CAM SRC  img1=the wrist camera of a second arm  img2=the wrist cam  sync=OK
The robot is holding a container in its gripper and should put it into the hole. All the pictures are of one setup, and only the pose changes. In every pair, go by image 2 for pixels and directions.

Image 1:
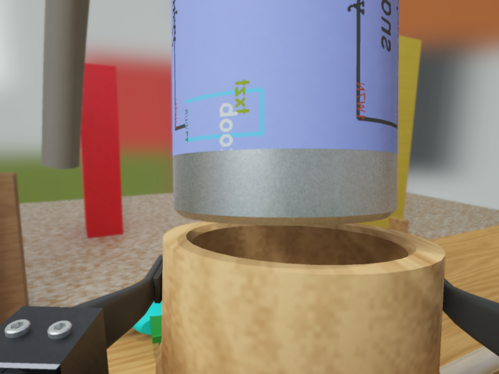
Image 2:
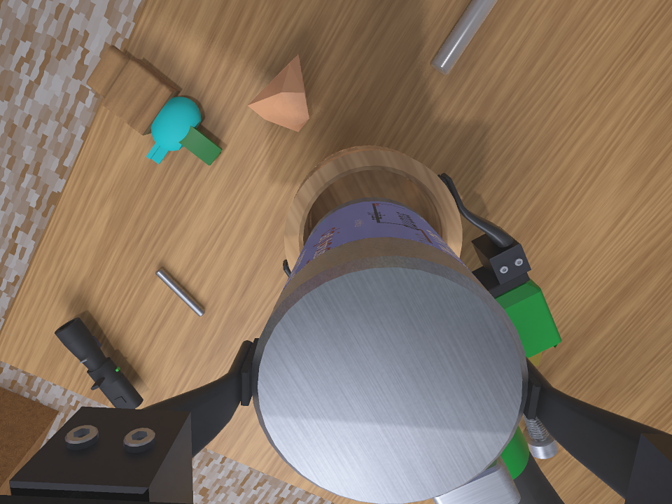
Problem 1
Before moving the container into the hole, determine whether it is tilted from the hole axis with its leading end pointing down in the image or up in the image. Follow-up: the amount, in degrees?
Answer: 0 degrees

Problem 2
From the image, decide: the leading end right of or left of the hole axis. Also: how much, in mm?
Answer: Left, 1.0 mm

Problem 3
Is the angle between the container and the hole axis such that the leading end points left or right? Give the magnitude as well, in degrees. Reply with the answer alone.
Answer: Right, 2 degrees

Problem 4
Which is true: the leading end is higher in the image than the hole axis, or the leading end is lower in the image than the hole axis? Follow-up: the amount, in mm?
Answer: Lower, 9.6 mm

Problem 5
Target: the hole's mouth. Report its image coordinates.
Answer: (373, 241)

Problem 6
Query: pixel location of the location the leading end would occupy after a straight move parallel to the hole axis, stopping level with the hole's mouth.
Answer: (370, 261)

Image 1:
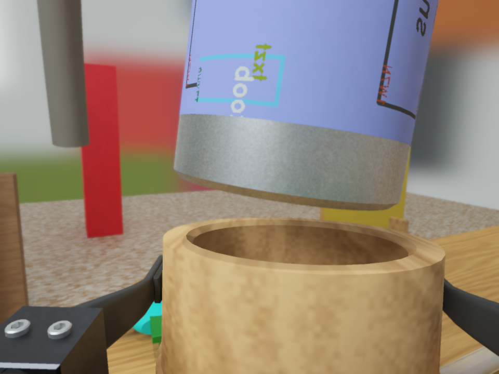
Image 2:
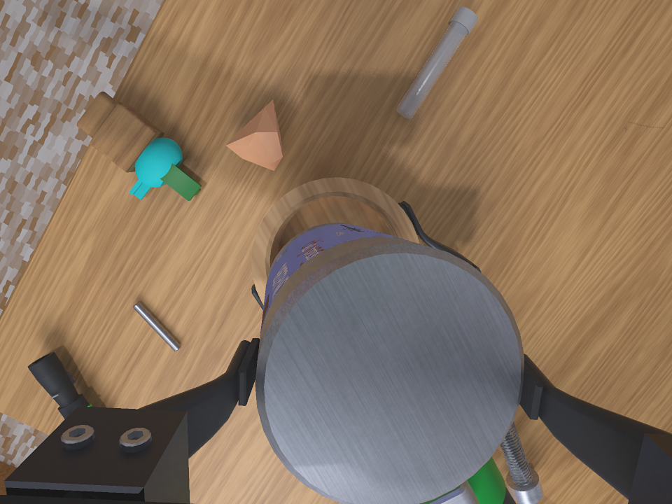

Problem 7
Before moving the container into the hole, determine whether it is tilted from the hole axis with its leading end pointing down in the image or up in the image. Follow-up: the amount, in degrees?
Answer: 0 degrees

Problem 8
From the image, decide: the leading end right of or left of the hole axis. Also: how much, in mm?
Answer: Left, 0.4 mm

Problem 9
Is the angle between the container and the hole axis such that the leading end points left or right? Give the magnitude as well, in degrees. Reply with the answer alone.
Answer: Left, 8 degrees

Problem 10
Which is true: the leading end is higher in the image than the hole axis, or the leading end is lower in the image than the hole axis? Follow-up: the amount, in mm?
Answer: Lower, 10.9 mm

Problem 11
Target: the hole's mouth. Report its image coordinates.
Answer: (336, 263)

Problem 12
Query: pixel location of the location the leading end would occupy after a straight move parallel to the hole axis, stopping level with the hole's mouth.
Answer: (335, 285)

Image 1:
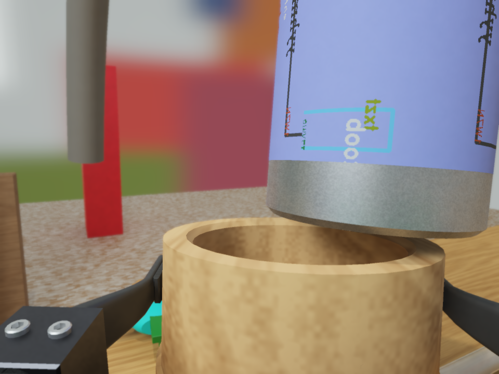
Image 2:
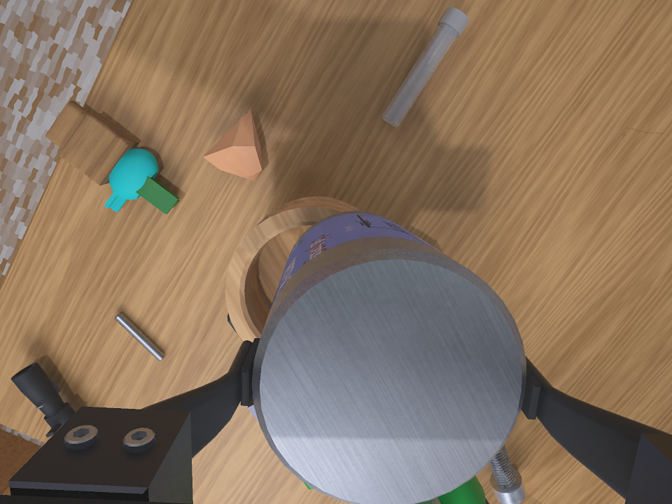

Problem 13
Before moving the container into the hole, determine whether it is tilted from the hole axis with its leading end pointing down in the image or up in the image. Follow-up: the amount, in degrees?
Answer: Down, 1 degree

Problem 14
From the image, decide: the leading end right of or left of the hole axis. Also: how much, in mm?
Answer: Right, 19.6 mm

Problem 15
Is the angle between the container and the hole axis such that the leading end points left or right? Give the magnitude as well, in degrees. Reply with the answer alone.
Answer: Left, 3 degrees

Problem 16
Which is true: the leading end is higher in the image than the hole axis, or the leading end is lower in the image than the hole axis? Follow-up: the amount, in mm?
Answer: Higher, 9.0 mm

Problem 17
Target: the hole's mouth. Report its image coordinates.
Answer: (312, 294)

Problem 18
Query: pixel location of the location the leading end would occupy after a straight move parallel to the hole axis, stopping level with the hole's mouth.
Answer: (353, 276)

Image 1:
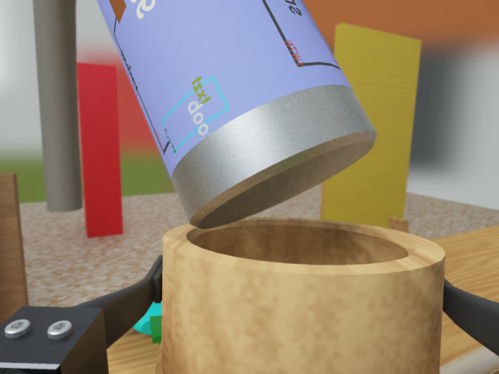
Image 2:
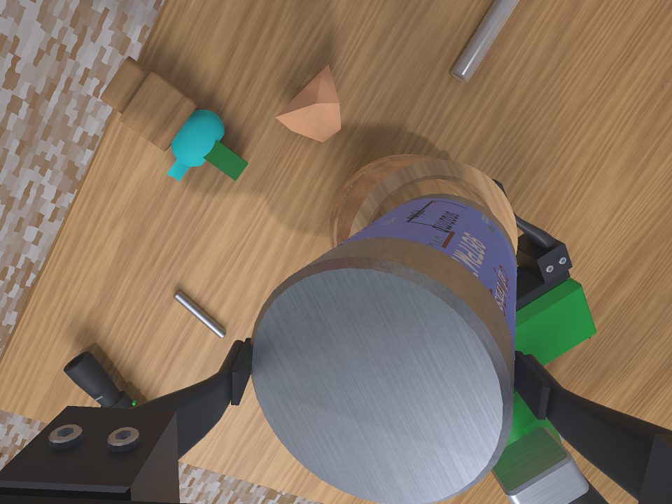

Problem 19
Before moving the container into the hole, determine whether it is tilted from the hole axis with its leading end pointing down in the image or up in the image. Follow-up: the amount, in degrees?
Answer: Up, 2 degrees

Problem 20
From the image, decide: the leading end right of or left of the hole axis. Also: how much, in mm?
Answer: Left, 2.8 mm

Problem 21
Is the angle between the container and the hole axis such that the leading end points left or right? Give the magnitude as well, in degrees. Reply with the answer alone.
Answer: Right, 29 degrees

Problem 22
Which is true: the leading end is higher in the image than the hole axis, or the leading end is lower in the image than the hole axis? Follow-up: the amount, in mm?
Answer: Lower, 3.1 mm

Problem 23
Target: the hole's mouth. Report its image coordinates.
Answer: (434, 249)

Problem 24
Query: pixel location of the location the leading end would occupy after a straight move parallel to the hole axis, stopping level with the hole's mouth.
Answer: (428, 256)
